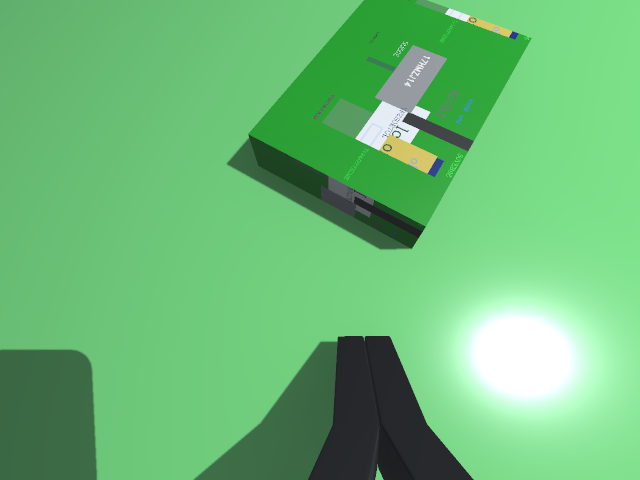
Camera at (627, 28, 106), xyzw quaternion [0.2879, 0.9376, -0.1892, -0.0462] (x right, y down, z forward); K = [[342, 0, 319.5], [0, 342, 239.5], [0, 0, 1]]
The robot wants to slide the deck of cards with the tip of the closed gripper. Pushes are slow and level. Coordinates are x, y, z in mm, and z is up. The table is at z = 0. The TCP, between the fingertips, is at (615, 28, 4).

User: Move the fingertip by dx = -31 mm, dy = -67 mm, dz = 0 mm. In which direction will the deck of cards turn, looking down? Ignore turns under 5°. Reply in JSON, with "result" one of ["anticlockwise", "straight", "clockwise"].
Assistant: {"result": "clockwise"}

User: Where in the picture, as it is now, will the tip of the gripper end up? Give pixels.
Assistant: (321, 144)

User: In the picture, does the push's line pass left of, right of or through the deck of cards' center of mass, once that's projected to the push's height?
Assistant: Left of it
